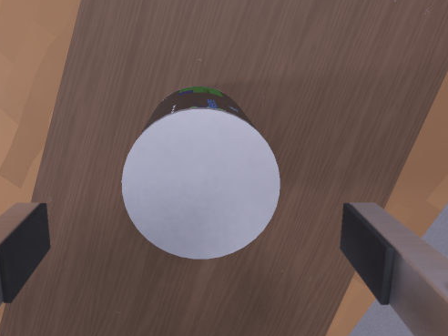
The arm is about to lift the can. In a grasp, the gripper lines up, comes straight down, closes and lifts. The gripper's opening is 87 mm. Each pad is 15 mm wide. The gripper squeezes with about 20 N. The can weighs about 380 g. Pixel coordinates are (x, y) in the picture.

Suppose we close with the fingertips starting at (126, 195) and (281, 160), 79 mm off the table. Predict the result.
It's held firmly, and lifts cleanly.
